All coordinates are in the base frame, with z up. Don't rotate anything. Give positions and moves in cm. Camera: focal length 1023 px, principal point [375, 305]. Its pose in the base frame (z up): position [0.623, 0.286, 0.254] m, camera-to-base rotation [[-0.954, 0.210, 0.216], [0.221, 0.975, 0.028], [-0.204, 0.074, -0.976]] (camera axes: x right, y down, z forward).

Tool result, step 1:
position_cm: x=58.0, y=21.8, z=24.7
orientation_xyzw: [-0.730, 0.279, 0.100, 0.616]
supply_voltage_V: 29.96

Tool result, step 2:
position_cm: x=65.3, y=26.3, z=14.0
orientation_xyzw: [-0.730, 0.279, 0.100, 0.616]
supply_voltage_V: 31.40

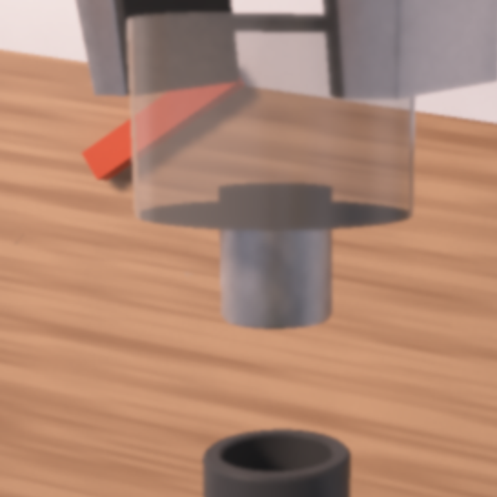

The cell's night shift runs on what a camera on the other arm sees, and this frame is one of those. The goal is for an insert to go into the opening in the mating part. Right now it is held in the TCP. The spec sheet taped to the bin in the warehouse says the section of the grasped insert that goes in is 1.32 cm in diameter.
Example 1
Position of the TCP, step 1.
x=58.0, y=21.8, z=24.7
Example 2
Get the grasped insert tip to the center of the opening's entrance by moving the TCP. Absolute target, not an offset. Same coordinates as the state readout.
x=65.7, y=27.9, z=13.8
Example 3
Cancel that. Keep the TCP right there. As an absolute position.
x=65.3, y=26.3, z=14.0
